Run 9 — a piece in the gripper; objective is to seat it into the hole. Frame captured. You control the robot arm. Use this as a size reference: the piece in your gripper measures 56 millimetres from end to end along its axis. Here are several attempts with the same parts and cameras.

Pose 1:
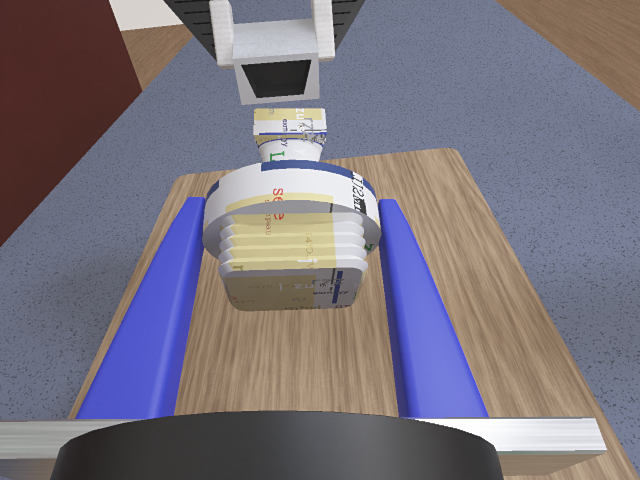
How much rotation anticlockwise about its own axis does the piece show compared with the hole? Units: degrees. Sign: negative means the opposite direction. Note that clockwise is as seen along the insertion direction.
-3
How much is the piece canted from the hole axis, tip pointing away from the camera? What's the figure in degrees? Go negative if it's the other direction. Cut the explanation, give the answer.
-8
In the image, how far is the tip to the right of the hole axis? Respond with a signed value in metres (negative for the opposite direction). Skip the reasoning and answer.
0.0026
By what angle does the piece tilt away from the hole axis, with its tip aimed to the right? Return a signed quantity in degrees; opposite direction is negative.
3

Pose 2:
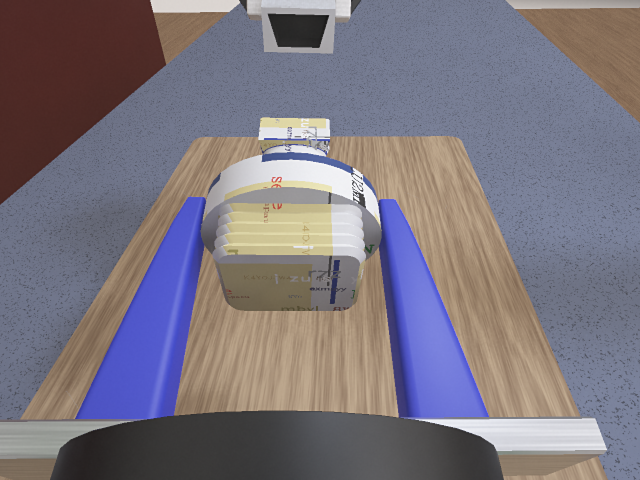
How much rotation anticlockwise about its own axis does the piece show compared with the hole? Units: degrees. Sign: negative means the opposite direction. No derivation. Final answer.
0
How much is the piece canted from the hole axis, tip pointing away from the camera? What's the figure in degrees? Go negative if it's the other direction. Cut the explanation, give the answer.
0
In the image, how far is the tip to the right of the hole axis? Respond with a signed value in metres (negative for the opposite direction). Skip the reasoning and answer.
0.0000
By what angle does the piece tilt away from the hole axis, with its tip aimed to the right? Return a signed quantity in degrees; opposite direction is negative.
0
